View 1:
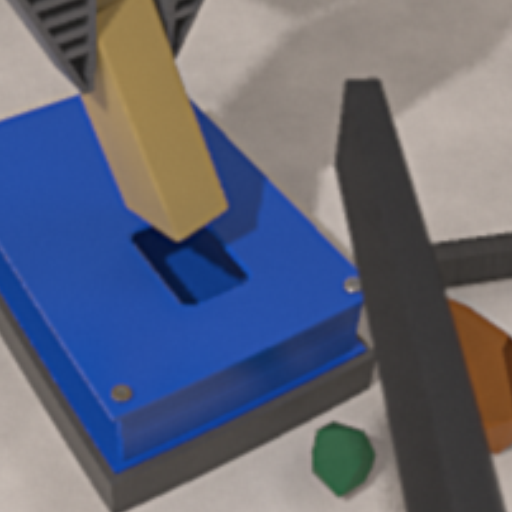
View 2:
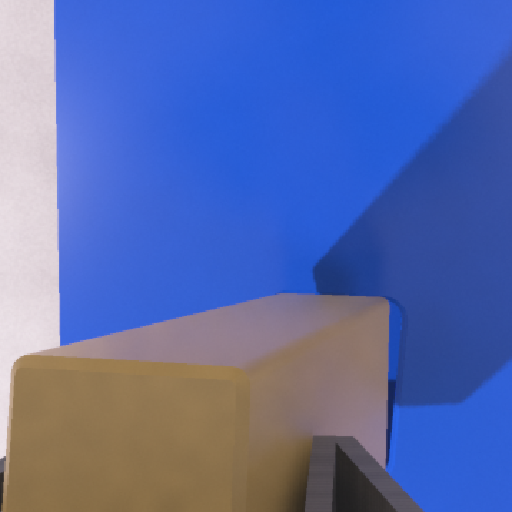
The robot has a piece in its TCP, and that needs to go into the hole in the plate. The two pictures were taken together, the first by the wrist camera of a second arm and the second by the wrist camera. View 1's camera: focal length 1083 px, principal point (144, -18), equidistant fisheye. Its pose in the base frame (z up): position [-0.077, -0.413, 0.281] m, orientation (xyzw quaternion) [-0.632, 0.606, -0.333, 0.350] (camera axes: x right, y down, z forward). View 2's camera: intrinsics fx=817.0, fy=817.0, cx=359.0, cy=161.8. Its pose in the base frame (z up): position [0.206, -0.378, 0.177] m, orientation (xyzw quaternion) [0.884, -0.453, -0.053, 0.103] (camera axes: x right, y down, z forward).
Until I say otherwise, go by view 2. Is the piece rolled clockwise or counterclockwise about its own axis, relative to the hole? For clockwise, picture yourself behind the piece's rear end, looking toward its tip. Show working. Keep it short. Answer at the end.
Across its tip, its midline runs from (326, 484) to (332, 299)
Matched to the hole, that would run from (320, 483) to (338, 300)
So it's rolled about 4° counterclockwise
So: Counterclockwise
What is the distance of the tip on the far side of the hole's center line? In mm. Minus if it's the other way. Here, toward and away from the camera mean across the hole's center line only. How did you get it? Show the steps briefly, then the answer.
View 2: tip at (329, 391), hole at (330, 389)
View 1: tip at (176, 208), hole at (188, 254)
Let g be the gap along the axis, d the offset away from view 2's camera, and s the offset to the right in view 2
s ≈ -0.2 mm
In view 2 it looks 0.2 mm out along the axis: 0.48 g + 0.87 d = 0.2
In view 1 it looks 13.4 mm out along the axis: 0.69 g - 0.61 d + 0.39 s = 13.4
Solving: g = 13.3 mm, d = -7.1 mm
So: -7.1
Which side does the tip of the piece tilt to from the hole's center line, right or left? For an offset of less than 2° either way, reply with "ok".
Right
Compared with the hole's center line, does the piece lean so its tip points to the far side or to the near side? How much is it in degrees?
Far side, 18°
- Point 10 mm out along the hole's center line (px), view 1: (189, 231)
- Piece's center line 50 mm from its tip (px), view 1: (120, 63)
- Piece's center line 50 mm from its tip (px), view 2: (222, 484)
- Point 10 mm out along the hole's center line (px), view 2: (328, 420)
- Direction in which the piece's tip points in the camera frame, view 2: [0.17, 0.09, 0.98]
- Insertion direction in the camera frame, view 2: [0.00, -0.23, 0.97]
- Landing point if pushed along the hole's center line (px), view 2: (332, 352)
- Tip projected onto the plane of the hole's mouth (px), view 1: (176, 240)
